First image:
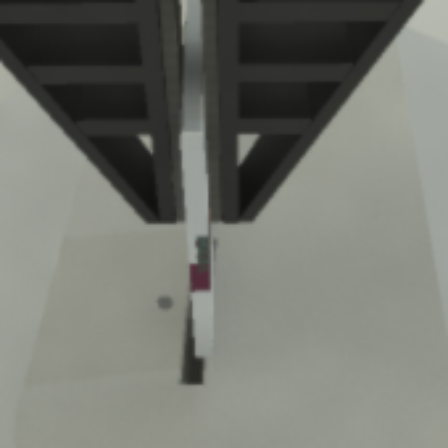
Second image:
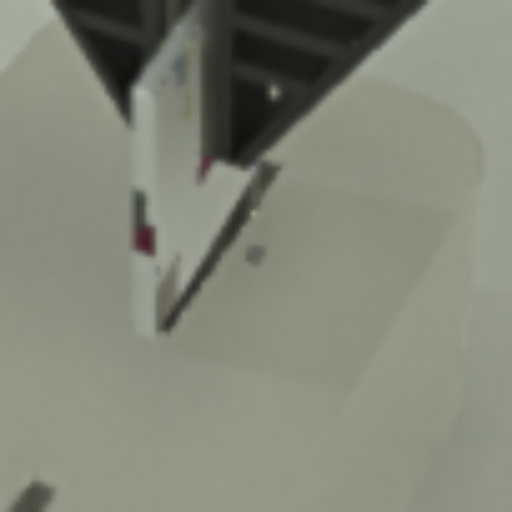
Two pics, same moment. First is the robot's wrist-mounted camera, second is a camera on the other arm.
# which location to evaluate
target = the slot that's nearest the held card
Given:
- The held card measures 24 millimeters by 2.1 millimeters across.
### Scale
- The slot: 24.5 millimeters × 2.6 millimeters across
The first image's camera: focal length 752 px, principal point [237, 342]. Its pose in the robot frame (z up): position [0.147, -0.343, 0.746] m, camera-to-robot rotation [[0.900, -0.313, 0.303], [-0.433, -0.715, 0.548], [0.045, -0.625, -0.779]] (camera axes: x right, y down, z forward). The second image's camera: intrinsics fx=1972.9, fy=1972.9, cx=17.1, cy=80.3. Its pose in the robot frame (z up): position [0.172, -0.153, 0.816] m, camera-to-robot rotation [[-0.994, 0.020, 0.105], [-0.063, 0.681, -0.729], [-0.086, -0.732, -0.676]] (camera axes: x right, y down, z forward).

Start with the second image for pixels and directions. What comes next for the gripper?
Swing the held card's tail end 2° left, pivoting on its bottom. Roll it 4° clockwise, as seen from its tail end. Move the held card 1.8 mm right and 2.1 mm away from the camera. Then slide it straight in.
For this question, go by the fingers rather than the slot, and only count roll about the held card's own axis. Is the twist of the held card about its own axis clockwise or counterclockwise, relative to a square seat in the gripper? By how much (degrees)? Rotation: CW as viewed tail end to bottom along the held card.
0°
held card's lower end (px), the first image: [204, 285]
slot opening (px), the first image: [199, 305]
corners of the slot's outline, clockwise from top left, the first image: [196, 239], [214, 240], [202, 383], [180, 382]
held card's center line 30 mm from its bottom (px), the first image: [194, 77]
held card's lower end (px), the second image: [197, 249]
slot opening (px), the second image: [215, 240]
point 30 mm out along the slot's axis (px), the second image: [209, 8]
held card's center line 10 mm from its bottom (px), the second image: [199, 178]
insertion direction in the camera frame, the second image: [0.09, 0.73, 0.68]
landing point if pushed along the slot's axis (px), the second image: [197, 256]
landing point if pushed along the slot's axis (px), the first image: [204, 290]
